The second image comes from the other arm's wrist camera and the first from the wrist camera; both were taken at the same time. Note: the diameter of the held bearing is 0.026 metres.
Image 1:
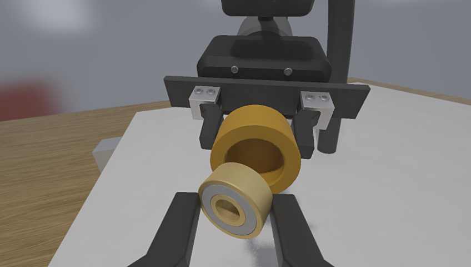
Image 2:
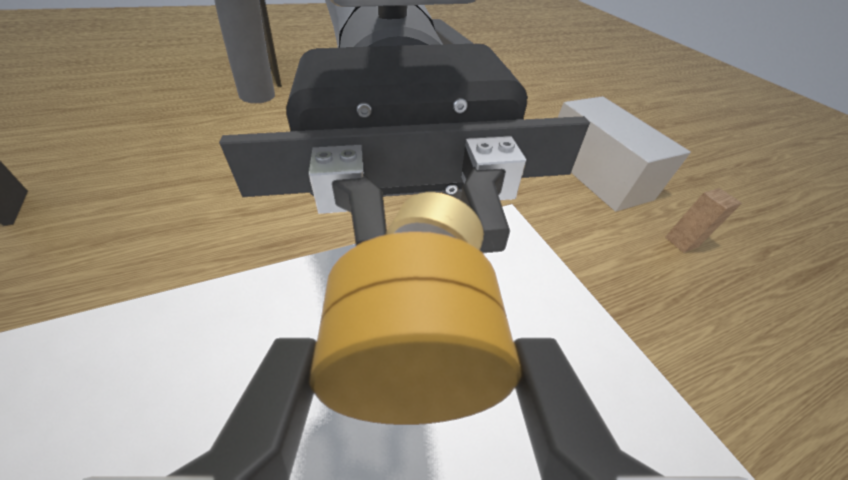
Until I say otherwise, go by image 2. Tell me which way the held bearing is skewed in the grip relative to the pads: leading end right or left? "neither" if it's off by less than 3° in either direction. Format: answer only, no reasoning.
left
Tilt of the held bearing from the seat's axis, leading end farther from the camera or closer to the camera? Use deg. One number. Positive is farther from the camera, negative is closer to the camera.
-1
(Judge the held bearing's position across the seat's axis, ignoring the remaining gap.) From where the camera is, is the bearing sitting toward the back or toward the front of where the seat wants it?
back
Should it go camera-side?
Yes.
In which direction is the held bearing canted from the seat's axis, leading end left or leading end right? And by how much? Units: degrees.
left, 22°
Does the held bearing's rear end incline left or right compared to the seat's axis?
right
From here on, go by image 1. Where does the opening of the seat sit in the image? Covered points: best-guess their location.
[254, 165]
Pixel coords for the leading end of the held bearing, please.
[240, 190]
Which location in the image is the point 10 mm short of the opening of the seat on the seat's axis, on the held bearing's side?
[253, 180]
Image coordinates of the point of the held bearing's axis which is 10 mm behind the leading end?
[228, 209]
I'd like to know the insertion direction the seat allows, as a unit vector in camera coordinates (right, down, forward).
[0.12, -0.46, 0.88]
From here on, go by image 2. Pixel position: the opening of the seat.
[412, 291]
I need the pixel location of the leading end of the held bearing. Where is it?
[428, 253]
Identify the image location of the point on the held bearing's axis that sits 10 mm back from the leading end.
[438, 229]
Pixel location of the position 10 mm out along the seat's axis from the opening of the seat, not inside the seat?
[411, 260]
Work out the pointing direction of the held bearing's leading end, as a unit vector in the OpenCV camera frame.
[-0.33, 0.66, -0.67]
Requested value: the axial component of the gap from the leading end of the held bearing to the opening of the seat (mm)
14.2 mm
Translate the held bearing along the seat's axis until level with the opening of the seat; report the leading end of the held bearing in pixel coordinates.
[432, 295]
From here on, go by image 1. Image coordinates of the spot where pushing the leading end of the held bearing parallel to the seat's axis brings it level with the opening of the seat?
[243, 168]
